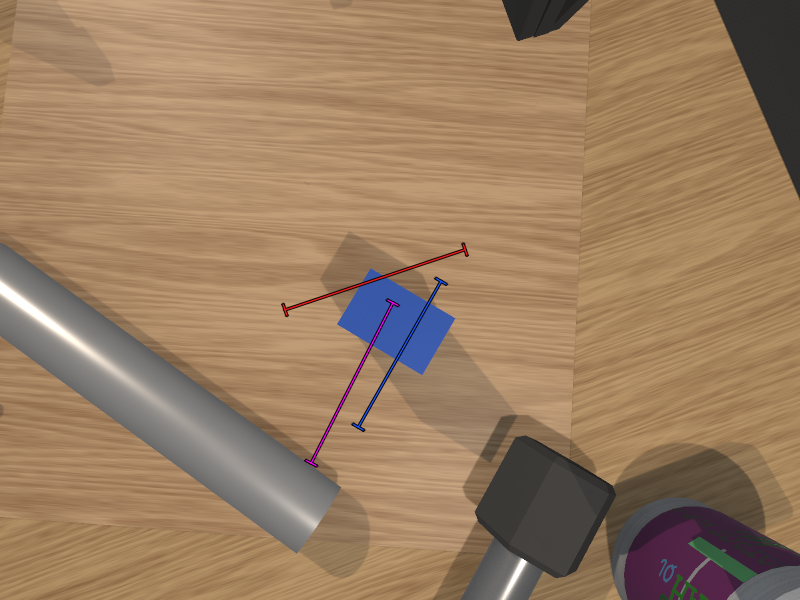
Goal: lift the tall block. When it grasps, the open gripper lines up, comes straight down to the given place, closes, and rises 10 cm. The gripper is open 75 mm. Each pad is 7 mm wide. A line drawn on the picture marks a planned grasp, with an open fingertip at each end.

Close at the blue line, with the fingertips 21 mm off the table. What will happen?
It's held firmly, and lifts cleanly.
